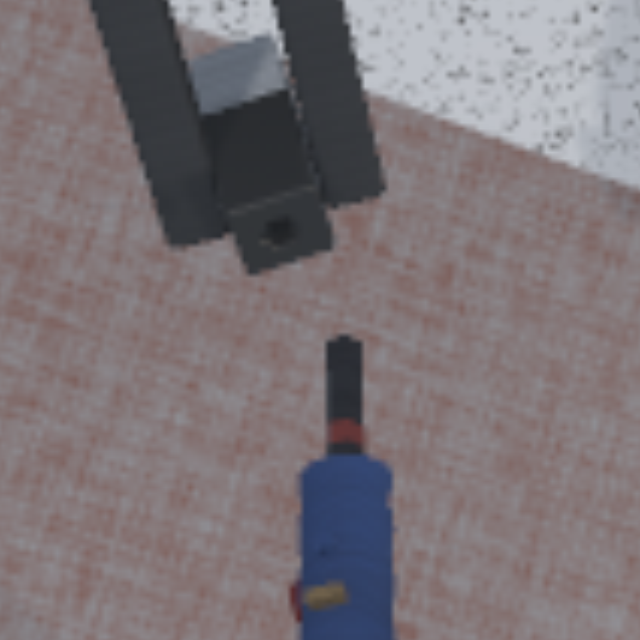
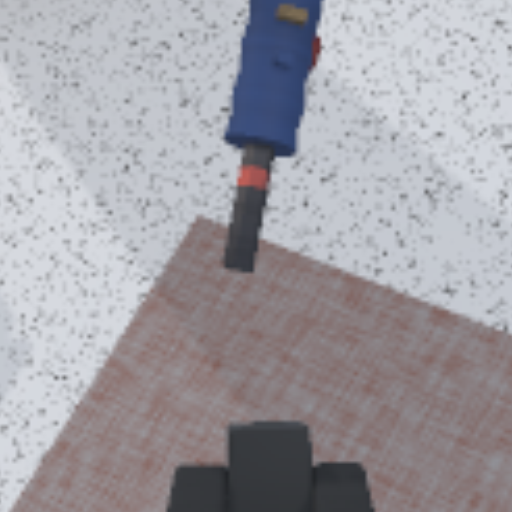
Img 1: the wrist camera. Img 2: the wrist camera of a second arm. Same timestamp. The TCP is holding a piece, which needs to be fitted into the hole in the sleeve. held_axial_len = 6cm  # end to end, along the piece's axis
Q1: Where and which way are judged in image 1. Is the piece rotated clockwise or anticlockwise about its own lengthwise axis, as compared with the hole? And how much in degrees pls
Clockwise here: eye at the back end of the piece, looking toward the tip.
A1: Unclear from this view: somewhere between 27 degrees clockwise and 21 degrees anticlockwise. I'd look again from closer, or from another side.
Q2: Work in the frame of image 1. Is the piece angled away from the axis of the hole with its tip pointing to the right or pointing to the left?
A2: Right
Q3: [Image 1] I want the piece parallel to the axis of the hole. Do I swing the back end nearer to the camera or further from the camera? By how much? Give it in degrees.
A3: 8 degrees nearer
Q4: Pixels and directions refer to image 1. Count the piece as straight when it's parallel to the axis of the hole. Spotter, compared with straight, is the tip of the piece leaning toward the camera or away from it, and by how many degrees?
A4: Toward the camera, 8°
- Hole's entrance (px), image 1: [281, 233]
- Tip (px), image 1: [343, 345]
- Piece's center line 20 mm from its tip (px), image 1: [345, 526]
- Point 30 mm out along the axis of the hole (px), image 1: [336, 445]
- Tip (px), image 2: [237, 268]
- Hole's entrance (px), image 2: [267, 424]
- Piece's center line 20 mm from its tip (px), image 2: [268, 103]
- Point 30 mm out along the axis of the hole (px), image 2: [260, 171]
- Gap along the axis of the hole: 18.6 mm
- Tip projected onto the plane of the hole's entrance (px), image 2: [242, 425]
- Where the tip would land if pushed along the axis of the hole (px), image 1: [309, 218]
